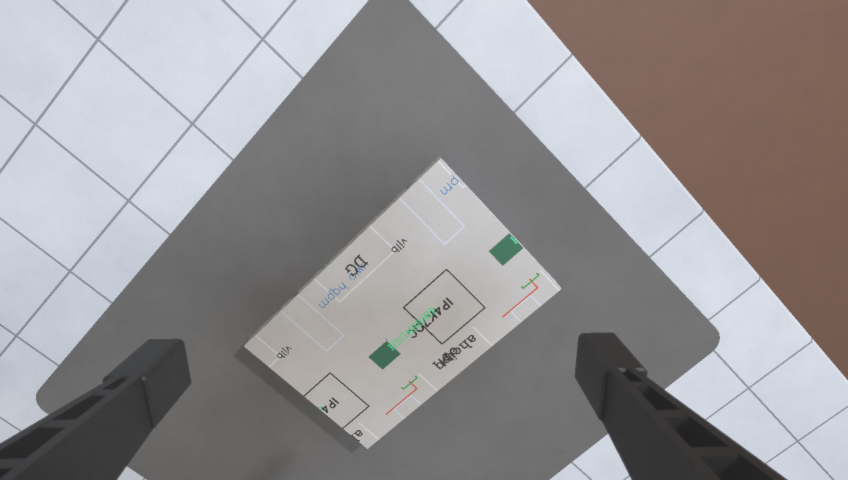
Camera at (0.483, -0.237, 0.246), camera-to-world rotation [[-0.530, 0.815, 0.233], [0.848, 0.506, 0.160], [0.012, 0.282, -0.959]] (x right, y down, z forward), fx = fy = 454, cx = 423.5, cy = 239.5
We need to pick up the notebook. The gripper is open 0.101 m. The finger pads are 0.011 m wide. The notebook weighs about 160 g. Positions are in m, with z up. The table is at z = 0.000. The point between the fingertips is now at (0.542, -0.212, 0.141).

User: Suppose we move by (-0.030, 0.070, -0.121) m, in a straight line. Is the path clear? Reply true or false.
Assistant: true

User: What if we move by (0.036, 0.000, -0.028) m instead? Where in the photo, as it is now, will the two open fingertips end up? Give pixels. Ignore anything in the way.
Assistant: (185, 397) and (484, 392)

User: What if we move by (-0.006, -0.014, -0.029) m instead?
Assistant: (200, 276) and (522, 271)

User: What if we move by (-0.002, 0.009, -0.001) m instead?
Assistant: (226, 370) and (608, 364)

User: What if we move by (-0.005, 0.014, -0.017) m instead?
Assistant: (268, 340) and (606, 335)
